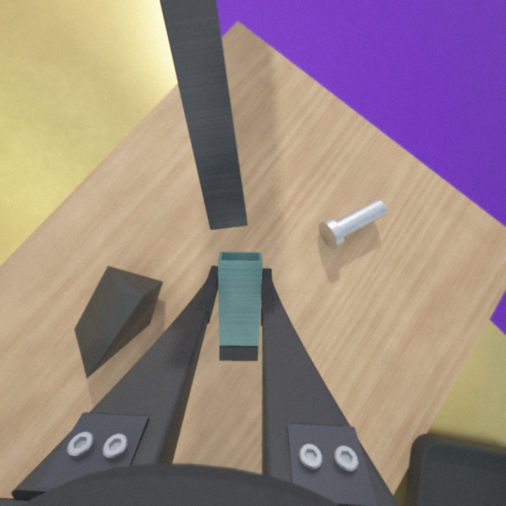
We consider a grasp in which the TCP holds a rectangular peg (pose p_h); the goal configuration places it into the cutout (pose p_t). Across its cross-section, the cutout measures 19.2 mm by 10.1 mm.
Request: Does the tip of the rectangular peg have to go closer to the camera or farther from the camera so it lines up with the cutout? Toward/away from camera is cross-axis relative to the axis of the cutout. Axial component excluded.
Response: closer

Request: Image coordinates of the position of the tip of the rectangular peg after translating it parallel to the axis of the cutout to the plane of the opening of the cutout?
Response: [229, 250]

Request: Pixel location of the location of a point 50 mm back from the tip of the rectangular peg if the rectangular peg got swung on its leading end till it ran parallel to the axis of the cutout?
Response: [229, 117]

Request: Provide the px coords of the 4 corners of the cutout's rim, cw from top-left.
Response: [222, 252], [258, 253], [259, 260], [220, 260]

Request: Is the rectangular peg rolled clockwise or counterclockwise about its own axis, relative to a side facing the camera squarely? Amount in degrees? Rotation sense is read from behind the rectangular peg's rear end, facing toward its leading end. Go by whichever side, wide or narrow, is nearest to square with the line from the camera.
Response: clockwise, 6°

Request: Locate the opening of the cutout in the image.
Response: [240, 256]

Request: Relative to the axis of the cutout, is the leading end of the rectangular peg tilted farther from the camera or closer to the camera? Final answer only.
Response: farther

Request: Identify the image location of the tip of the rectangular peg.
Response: [229, 224]

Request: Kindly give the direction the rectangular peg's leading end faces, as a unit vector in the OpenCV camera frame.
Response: [0.12, 0.85, 0.52]

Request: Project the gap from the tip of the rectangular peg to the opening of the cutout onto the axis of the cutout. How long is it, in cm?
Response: 1.44 cm

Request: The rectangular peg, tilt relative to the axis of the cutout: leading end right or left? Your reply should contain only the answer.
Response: right

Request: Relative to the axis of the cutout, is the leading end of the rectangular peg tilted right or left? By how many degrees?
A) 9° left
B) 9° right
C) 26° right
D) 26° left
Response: B
